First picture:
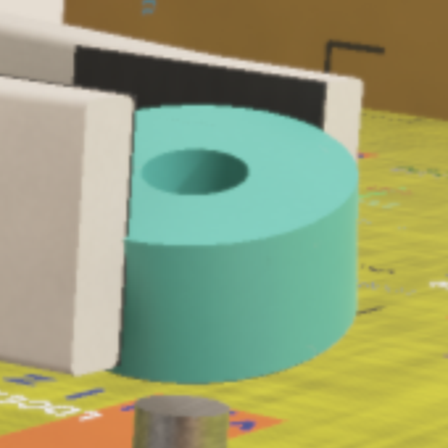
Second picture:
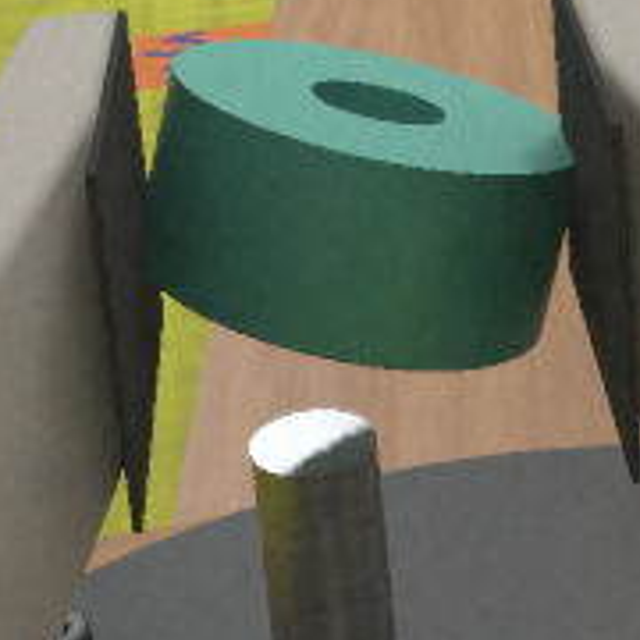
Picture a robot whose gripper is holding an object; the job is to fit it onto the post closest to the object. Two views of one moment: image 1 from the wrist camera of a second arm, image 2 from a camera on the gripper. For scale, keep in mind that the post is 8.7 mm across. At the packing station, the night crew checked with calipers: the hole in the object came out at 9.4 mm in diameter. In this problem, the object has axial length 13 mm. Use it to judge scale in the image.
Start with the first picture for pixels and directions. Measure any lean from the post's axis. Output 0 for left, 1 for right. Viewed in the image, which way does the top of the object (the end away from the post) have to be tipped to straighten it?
1

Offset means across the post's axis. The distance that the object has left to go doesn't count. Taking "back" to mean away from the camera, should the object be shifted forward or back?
back

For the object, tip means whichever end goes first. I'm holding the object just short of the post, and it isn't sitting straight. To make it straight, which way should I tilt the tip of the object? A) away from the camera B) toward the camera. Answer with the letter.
B

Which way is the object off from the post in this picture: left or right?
right
